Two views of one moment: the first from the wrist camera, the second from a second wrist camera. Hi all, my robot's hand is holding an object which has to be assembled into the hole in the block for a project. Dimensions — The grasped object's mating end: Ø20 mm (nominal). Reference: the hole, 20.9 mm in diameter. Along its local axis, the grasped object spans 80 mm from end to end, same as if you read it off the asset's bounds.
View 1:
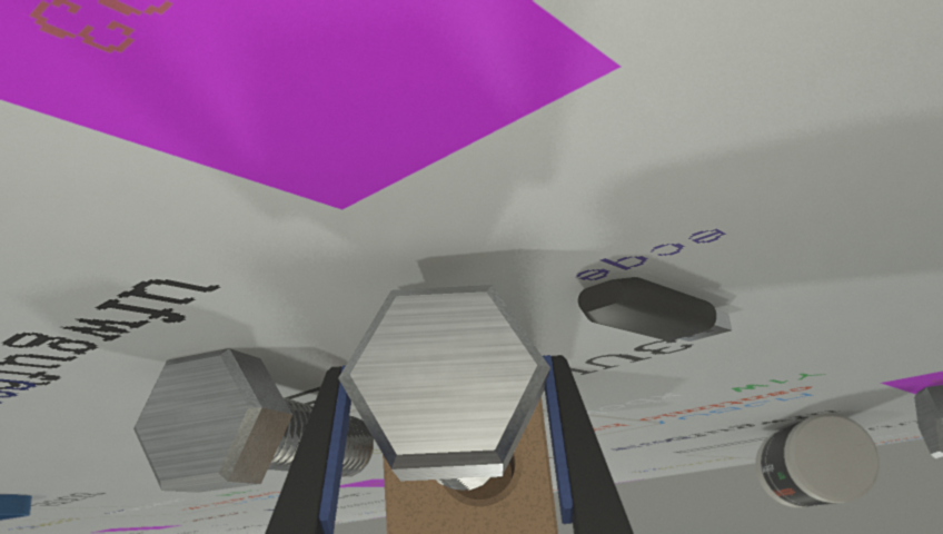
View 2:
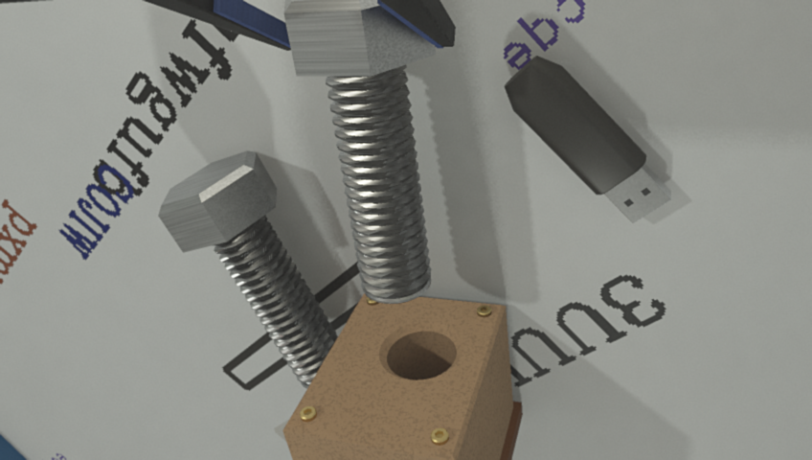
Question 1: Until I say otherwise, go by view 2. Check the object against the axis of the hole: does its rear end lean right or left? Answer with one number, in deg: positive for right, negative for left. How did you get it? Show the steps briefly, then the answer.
Tip at [397, 284]
50 mm back along its center line: [371, 113]
If it were straight, that would be at [367, 118]
The difference has a component of 5.4 px right
At about 4.15 px/mm, that's 5.4 / 4.15 = 1.3 mm
Its rear end leans asin(1.3 / 50) = 1° that way, so its tip points left
Answer: +1
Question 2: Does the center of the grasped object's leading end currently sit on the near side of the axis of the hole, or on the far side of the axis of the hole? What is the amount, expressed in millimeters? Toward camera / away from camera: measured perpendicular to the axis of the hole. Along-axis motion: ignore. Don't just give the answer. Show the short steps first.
Tip at [397, 284], hole at [420, 349]
Gap along the axis ≈ 23.1 mm
Pushed straight in, it lands at [408, 346]
Its miss has a component of 4.8 px to the far side
Scale that way ≈ 2.29 px/mm
Offset = 4.8 / 2.29 = 2.1 mm
Answer: 2.1 mm to the far side
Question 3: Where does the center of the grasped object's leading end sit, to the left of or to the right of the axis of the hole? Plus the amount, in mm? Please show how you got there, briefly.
Tip at [397, 284], hole at [420, 349]
Gap along the axis ≈ 23.1 mm
Pushed straight in, it lands at [408, 346]
Its miss has a component of 11.6 px left
Scale that way ≈ 3.39 px/mm
Offset = 11.6 / 3.39 = 3.4 mm
Answer: 3.4 mm left
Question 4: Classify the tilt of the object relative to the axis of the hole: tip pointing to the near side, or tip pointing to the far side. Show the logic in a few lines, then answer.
If it were straight, the object would be seen about 54° from end-on
It's seen about 57° from end-on
Its rear end leans 57 - 54 = 3° to the far side, so its tip points to the near side
Answer: Near side
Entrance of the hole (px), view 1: [479, 461]
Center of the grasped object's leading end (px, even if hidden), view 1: [462, 452]
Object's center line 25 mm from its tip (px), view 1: [458, 433]
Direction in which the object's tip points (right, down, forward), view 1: [0.03, 0.39, 0.92]
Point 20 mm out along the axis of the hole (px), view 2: [411, 296]
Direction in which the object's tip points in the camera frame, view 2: [0.12, 0.87, 0.48]
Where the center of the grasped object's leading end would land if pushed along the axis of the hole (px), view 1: [465, 461]
